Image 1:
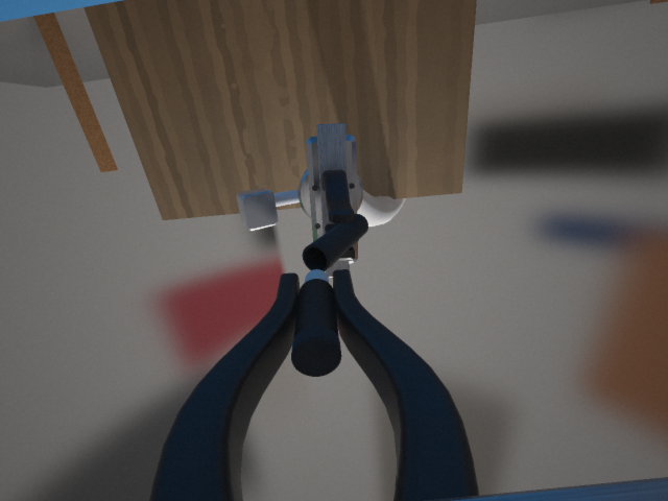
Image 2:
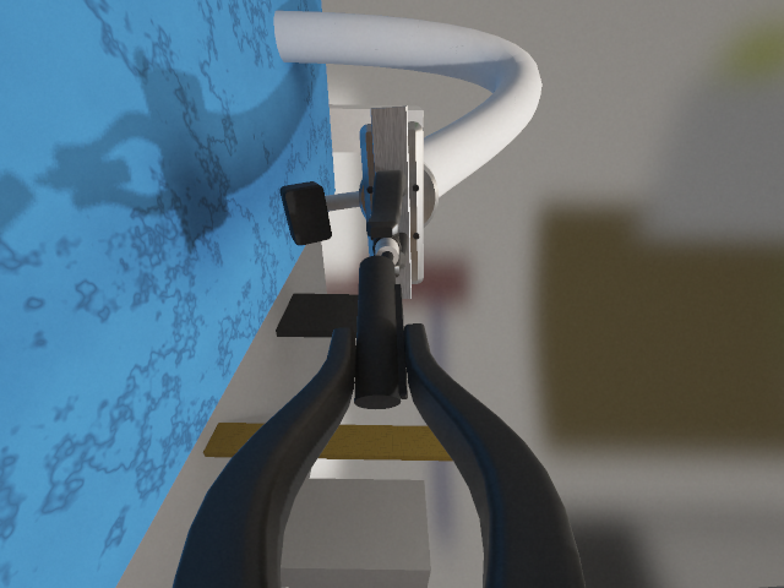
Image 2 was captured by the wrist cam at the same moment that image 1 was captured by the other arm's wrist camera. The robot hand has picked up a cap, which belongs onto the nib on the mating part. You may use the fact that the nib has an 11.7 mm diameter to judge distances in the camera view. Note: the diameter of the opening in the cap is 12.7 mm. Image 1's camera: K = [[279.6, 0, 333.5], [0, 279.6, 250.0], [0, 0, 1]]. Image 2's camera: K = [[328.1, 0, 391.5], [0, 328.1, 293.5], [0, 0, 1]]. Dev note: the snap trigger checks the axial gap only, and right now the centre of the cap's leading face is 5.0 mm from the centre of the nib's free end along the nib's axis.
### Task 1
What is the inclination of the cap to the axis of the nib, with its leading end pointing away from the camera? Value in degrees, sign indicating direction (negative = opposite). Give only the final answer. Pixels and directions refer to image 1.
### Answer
4
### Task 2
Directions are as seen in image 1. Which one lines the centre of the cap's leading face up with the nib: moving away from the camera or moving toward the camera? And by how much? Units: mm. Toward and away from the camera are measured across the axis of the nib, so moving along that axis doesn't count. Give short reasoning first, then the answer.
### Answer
Image 1: leading end at [315, 259], nib at [316, 272]
Image 2: leading end at [377, 267], nib at [387, 263]
Let g be the gap along the axis, d the offset away from image 1's camera, and s the offset to the right in image 1
s ≈ -0.7 mm
In image 1 it looks 6.3 mm out along the axis: 0.43 g - 0.9 d - 0.01 s = 6.3
In image 2 it looks -4.6 mm across the axis (right is positive): 1.0 d + 0.07 s = -4.6
Solving: g = 5.1 mm, d = -4.6 mm
Answer: away, 4.6 mm
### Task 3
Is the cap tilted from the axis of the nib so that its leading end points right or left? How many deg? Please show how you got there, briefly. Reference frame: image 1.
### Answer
Leading end at [315, 259]
50 mm back along its center line: [353, 228]
If it were straight, that would be at [315, 229]
The difference has a component of 37.0 px right
At about 1.54 px/mm, that's 37.0 / 1.54 = 24.0 mm
Its rear end leans asin(24.0 / 50) = 29° that way, so its leading end points left
Answer: left, 29°
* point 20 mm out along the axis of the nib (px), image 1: [316, 256]
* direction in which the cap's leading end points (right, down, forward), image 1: [-0.43, 0.37, -0.82]
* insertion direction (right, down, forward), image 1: [0.06, 0.36, -0.93]
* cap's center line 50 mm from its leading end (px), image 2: [377, 380]
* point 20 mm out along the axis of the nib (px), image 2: [388, 281]
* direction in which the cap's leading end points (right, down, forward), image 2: [-0.03, -0.82, 0.58]
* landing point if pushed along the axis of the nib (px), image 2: [377, 262]
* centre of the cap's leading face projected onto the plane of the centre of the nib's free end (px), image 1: [315, 263]
